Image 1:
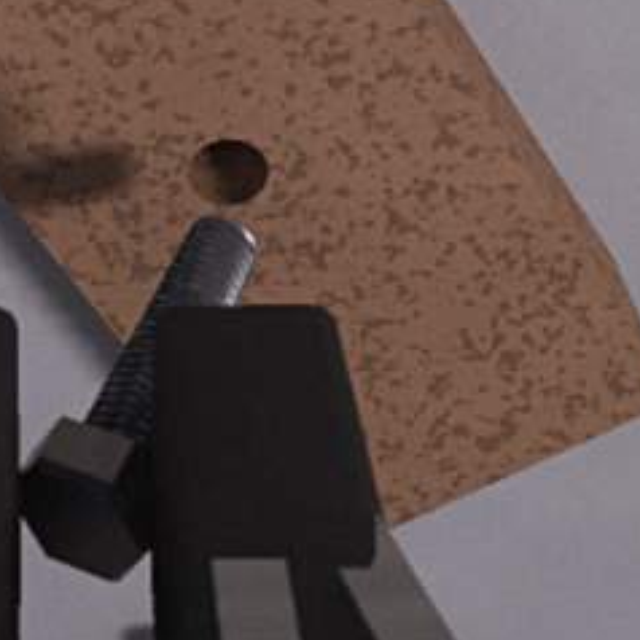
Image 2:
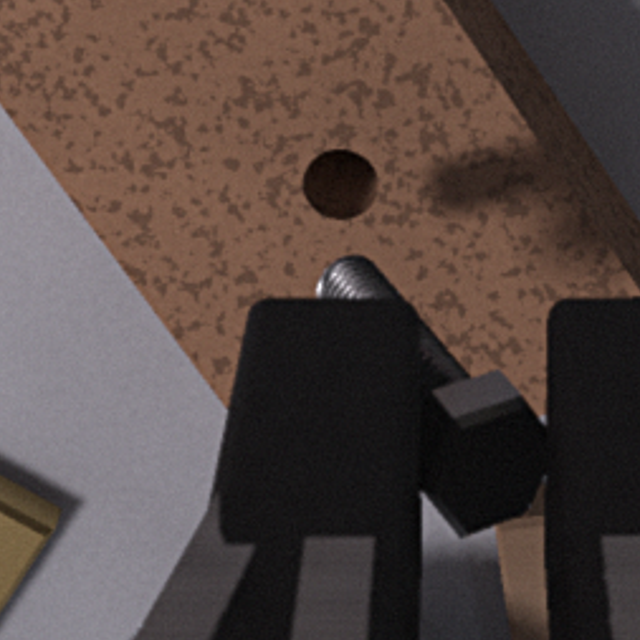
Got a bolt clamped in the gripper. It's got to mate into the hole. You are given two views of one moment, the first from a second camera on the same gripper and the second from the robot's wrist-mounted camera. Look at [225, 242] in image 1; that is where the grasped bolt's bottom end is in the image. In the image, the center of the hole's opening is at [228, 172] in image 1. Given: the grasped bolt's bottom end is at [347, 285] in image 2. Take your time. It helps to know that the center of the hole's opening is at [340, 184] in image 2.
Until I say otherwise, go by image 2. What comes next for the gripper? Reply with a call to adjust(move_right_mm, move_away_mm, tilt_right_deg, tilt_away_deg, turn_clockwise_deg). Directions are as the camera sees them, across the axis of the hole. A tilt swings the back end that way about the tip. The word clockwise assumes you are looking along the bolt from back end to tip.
adjust(-1.6, -2.2, -25, 7, 0)
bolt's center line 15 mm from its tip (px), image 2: [432, 392]
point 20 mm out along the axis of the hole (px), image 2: [316, 333]
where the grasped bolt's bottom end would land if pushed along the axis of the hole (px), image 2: [357, 212]
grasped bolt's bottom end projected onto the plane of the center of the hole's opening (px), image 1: [212, 145]
